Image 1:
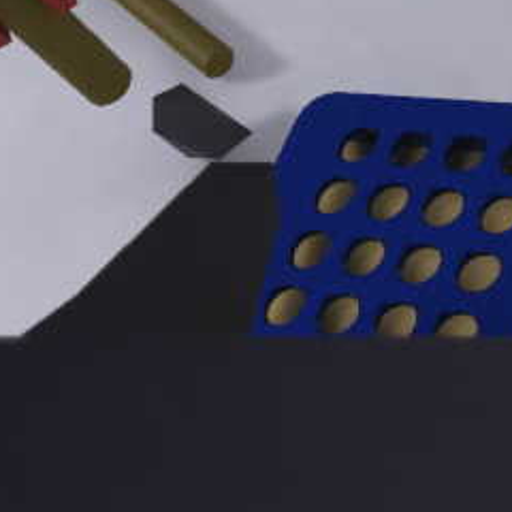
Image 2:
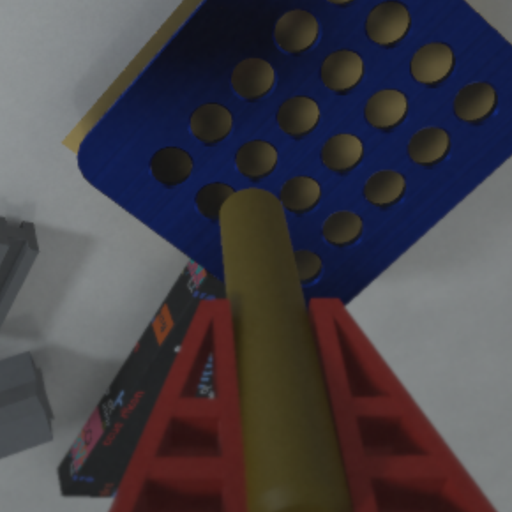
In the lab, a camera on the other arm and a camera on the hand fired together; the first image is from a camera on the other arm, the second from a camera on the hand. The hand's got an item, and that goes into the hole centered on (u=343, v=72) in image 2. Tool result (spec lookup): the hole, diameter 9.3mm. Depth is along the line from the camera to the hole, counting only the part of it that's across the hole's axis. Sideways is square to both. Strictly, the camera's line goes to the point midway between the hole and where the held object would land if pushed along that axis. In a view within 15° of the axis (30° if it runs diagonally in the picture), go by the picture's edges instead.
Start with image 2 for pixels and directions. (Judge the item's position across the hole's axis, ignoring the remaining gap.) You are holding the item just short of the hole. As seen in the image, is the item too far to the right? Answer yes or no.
No

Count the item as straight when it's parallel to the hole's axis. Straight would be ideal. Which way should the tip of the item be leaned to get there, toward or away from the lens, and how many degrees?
Away from the lens, 5°

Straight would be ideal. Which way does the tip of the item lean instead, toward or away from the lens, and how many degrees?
Toward the lens, 5°

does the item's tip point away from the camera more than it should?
no

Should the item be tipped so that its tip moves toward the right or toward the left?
Its tip should move toward the left.
